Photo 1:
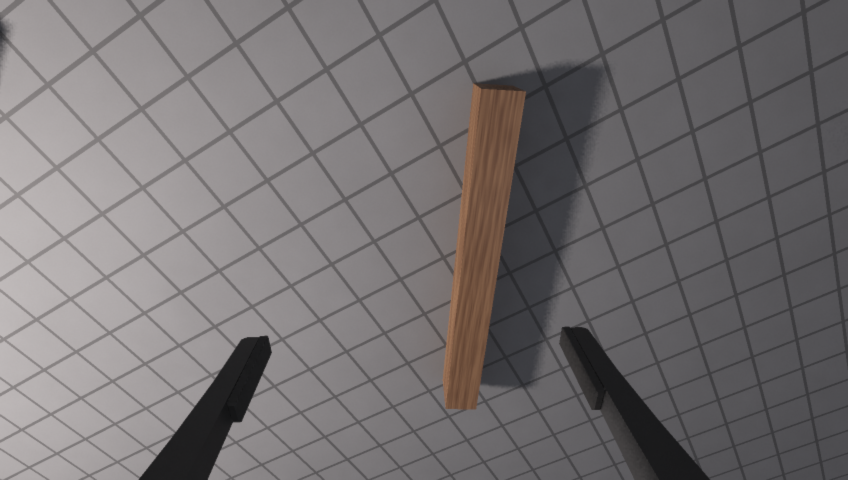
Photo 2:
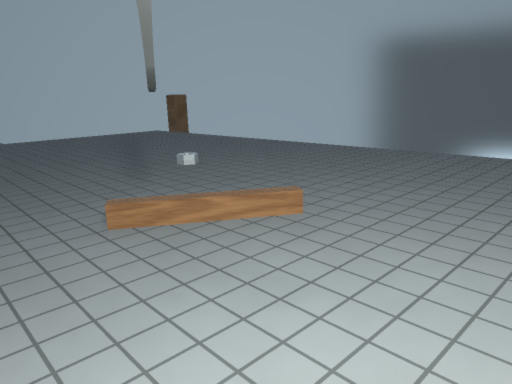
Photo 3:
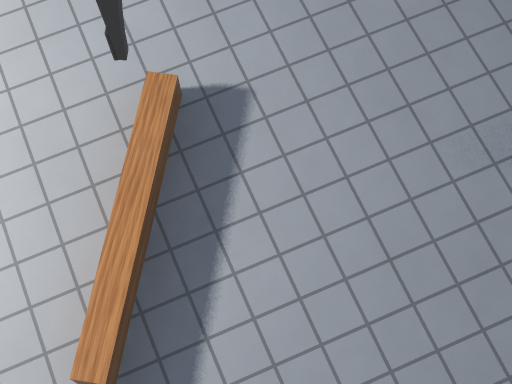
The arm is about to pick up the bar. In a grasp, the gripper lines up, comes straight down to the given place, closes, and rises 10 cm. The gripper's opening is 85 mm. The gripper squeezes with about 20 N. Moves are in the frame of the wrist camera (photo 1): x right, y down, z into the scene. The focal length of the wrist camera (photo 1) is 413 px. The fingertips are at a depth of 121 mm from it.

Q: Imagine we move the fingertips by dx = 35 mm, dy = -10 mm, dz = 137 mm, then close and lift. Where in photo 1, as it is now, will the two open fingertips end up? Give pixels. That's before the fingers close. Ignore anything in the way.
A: (408, 272) and (544, 268)

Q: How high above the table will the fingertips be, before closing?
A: 12 mm

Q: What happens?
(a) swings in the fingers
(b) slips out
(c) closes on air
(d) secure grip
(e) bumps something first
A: d
